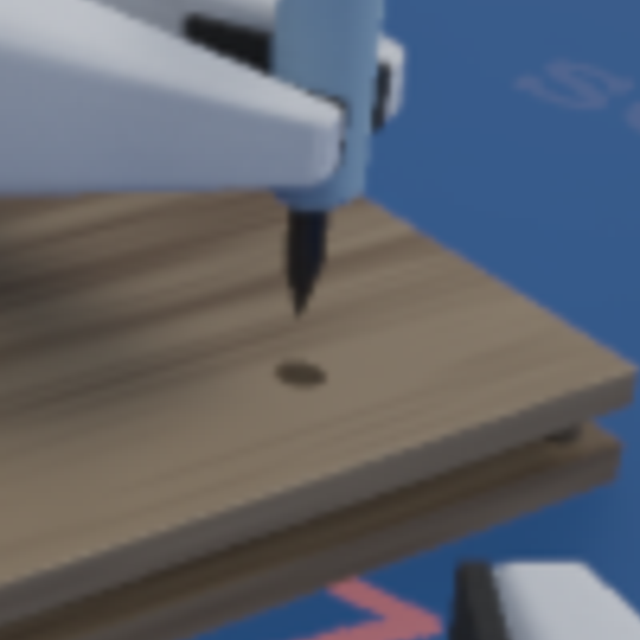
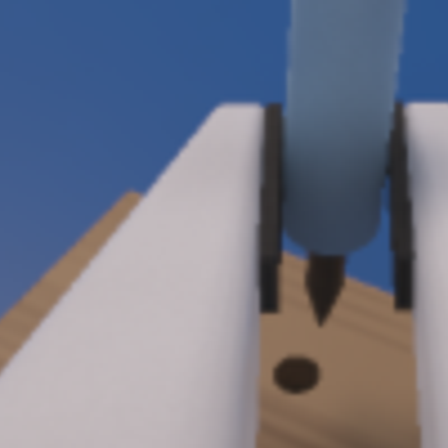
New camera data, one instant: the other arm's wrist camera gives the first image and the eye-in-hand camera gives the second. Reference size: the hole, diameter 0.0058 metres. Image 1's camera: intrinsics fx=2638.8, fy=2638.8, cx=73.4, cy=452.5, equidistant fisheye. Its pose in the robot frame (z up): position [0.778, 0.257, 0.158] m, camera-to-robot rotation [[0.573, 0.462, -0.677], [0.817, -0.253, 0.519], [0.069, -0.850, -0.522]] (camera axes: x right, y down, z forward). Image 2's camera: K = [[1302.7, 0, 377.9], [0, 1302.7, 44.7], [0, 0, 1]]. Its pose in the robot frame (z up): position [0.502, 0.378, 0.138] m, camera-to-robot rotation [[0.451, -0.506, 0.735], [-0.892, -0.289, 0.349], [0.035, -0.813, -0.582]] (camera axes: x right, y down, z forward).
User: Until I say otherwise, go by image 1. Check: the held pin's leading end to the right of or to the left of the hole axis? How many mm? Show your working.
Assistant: Lower end at [298, 315], hole at [299, 374]
Gap along the axis ≈ 8.7 mm
Pushed straight in, it lands at [289, 385]
Its miss has a component of 8.2 px left
Scale that way ≈ 9.08 px/mm
Offset = 8.2 / 9.08 = 0.9 mm
Answer: left, 0.9 mm
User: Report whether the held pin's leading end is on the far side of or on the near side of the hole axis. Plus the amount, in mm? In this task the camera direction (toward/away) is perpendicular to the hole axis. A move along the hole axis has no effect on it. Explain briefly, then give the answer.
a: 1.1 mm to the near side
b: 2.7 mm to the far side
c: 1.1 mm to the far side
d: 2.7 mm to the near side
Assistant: Image 1: lower end at [298, 315], hole at [299, 374]
Image 2: lower end at [320, 324], hole at [296, 374]
Let g be the gap along the axis, d the offset away from image 1's camera, and s the offset to the right in image 1
s ≈ -0.9 mm
In image 1 it looks 6.3 mm out along the axis: 0.87 g + 0.49 d = 6.3
In image 2 it looks 2.8 mm across the axis (right is positive): -0.95 d - 0.3 s = 2.8
Solving: g = 8.7 mm, d = -2.7 mm
Answer: d
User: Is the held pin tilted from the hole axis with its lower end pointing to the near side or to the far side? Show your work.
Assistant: If it were straight, the held pin would be seen about 62° from end-on
It's seen about 59° from end-on
Its rear end leans 62 - 59 = 3° to the near side, so its lower end points to the far side
Answer: far side
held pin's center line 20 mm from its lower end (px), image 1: [315, 151]
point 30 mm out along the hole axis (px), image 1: [330, 127]
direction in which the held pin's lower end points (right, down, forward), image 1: [-0.05, 0.83, 0.56]
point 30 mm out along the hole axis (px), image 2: [296, 186]
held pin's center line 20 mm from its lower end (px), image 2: [331, 196]
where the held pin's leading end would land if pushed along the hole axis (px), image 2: [320, 374]
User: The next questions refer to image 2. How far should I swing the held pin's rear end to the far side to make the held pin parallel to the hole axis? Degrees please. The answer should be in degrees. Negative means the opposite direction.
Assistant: 0
